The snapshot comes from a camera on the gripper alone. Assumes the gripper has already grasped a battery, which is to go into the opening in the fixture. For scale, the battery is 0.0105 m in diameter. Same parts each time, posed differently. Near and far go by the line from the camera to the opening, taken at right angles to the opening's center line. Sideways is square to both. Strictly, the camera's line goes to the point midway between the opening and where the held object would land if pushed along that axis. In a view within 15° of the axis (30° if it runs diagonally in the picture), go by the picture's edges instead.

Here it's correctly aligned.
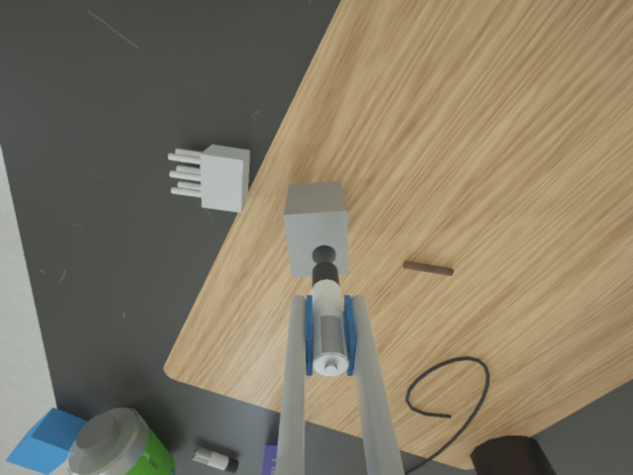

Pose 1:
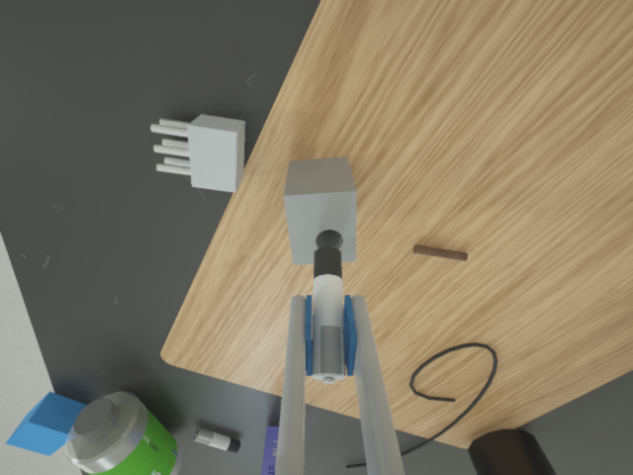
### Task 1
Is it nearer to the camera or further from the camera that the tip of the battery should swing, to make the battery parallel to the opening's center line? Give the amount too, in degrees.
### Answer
Further, 22°

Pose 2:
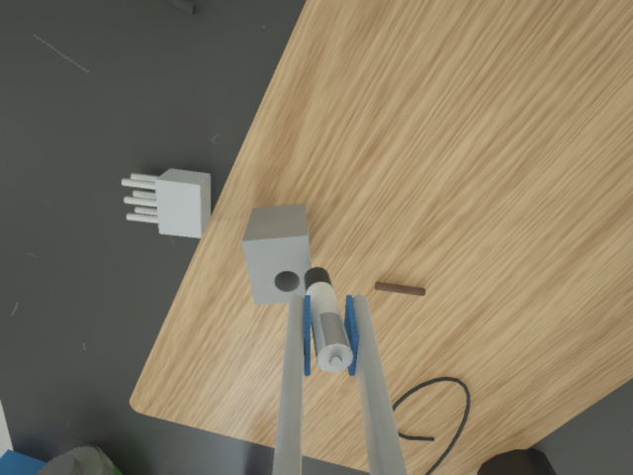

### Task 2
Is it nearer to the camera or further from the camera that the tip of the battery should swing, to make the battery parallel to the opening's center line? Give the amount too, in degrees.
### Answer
Nearer, 4°

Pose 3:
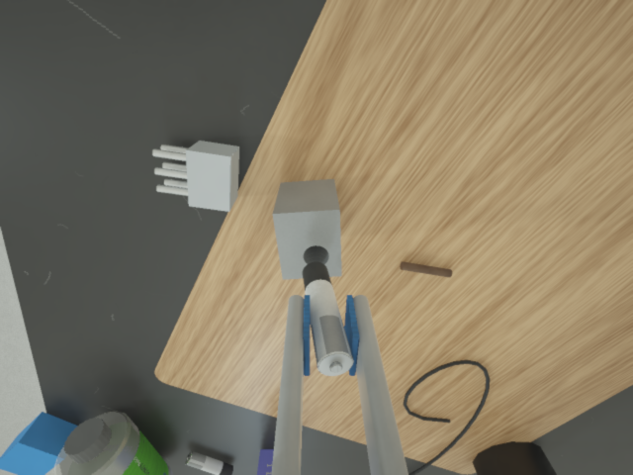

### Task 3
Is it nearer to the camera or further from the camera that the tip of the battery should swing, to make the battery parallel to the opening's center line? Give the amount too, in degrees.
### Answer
0°

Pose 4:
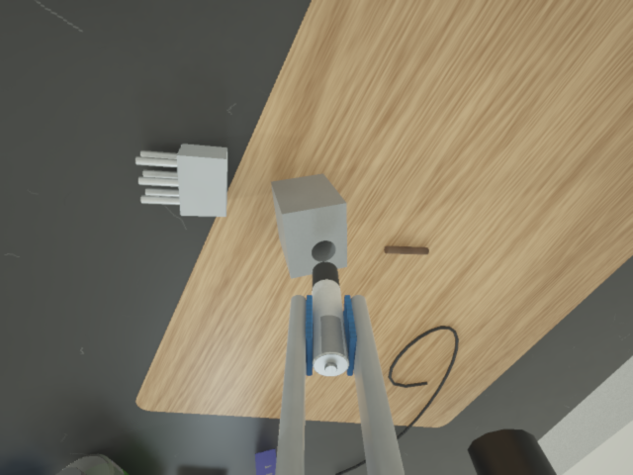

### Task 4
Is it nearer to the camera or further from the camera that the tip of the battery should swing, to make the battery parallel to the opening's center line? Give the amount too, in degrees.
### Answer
Nearer, 6°

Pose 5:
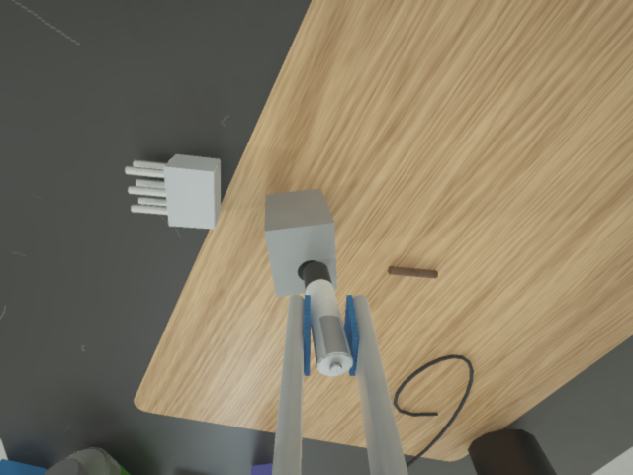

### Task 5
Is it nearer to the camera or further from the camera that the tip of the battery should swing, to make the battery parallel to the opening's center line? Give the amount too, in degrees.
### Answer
0°

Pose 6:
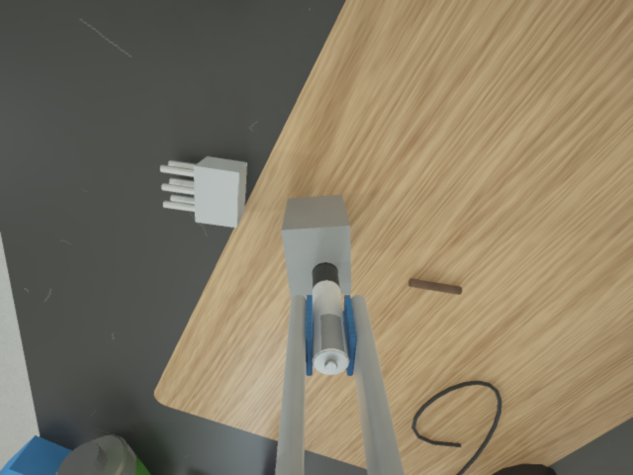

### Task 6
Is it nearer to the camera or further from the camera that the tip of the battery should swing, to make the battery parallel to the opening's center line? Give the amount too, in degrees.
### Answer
0°

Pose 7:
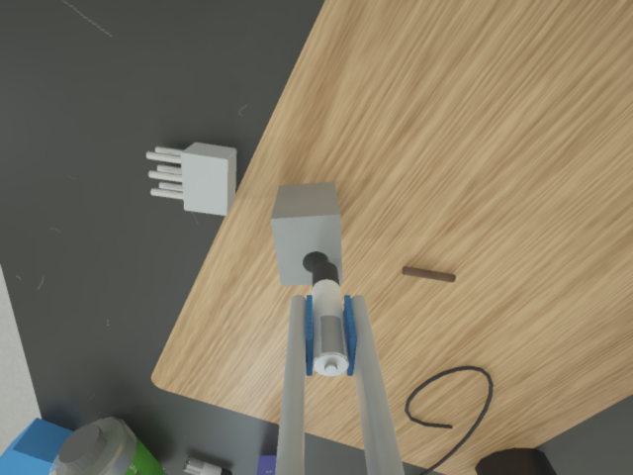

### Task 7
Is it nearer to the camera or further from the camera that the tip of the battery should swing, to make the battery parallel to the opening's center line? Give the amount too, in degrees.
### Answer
0°
